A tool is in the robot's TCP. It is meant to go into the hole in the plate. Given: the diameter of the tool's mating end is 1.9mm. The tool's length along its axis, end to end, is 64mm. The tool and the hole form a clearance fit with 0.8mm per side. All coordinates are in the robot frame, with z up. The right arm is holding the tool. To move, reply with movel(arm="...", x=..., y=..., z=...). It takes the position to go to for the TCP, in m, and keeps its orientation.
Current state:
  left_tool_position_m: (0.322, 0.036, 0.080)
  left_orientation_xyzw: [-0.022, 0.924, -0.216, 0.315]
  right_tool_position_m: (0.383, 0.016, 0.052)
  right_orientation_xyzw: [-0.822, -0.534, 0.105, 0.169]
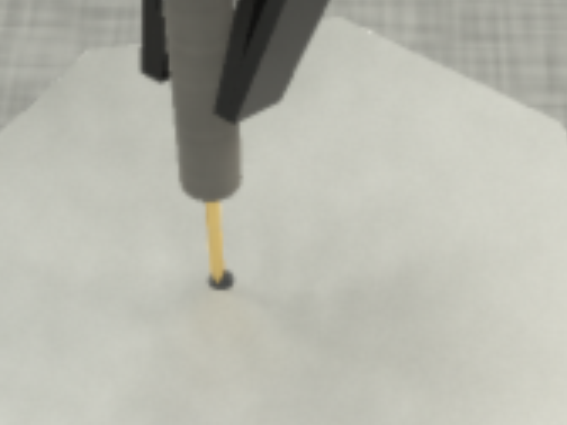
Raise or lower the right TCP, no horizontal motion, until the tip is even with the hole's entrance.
movel(arm="right", x=0.383, y=0.016, z=0.052)
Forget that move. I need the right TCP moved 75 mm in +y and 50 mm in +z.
movel(arm="right", x=0.383, y=0.091, z=0.102)
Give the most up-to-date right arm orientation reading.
[-0.822, -0.534, 0.105, 0.169]
